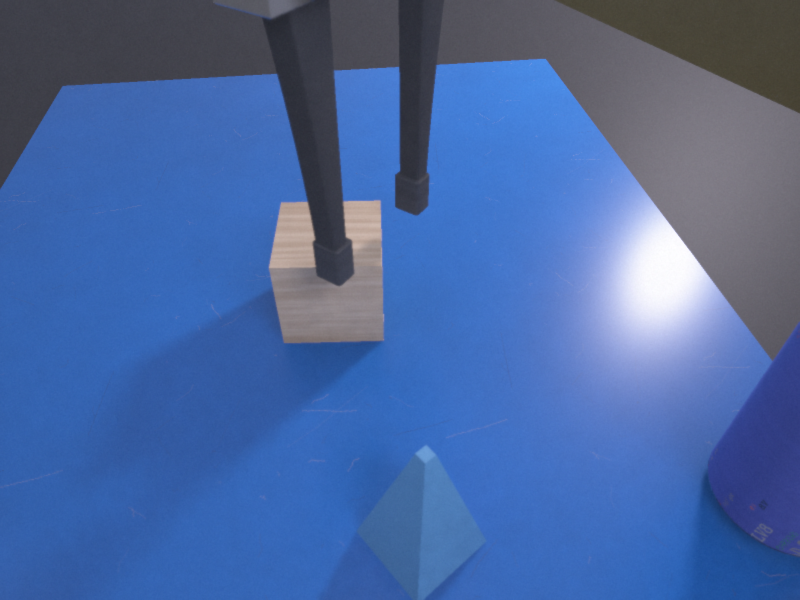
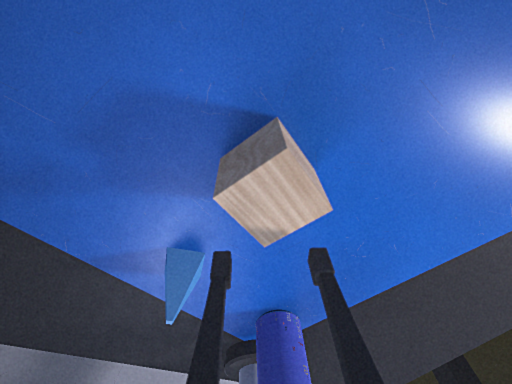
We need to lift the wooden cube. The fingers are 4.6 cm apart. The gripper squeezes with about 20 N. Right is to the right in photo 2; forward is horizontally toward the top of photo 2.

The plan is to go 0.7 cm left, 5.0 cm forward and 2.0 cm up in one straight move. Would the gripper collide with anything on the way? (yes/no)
no
